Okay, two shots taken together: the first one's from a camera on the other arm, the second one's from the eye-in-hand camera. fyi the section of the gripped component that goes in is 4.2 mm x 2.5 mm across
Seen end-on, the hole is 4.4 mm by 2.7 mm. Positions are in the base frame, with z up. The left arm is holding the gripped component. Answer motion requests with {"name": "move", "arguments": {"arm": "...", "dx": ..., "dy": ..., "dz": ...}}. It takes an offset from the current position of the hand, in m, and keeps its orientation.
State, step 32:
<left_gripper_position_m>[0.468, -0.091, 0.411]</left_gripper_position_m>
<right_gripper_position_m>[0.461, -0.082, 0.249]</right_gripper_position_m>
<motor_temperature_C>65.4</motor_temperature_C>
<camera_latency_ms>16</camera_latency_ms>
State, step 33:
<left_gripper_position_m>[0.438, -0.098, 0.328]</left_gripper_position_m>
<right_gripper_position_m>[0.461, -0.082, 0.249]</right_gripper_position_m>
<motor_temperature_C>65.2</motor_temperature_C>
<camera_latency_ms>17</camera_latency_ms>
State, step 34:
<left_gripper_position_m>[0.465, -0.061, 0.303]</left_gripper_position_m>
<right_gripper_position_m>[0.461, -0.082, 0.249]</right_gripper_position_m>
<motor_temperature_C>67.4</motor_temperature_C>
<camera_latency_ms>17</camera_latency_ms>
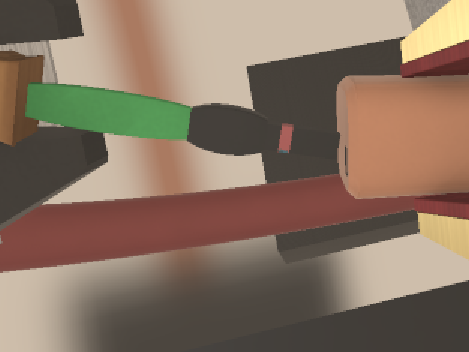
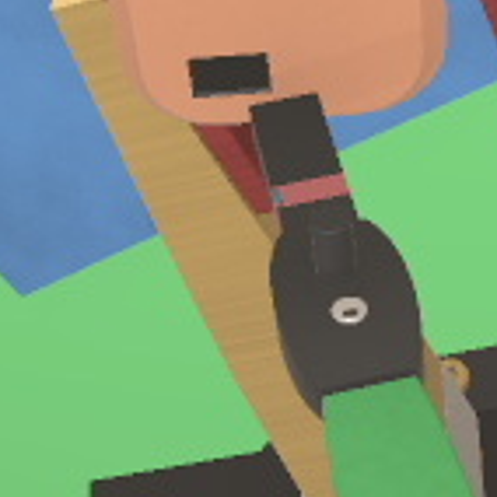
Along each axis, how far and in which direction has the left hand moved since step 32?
[-0.003, 0.030, -0.108]
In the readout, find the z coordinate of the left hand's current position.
0.303 m
